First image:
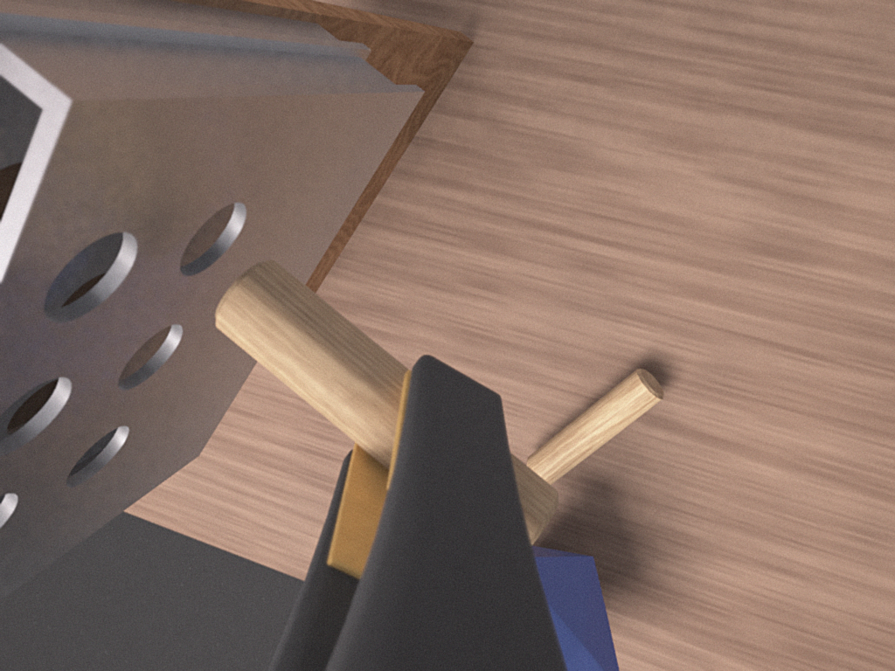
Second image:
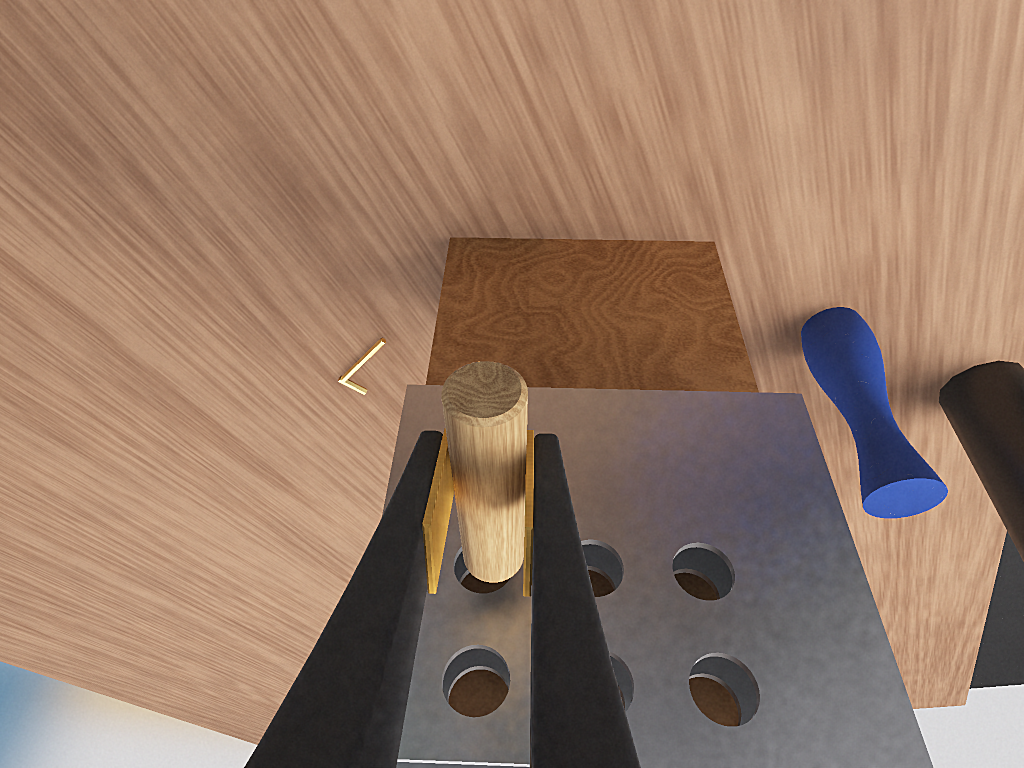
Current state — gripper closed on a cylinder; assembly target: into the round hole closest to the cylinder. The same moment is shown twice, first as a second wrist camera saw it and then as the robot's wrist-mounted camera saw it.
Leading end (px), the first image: (242, 290)
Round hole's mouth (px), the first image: (214, 239)
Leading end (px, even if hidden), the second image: (493, 555)
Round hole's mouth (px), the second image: (483, 564)
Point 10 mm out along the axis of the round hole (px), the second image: (482, 546)
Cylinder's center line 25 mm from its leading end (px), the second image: (490, 502)
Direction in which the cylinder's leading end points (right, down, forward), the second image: [0.00, 0.66, 0.75]
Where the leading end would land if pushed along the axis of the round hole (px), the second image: (494, 572)
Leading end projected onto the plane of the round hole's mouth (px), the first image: (199, 255)
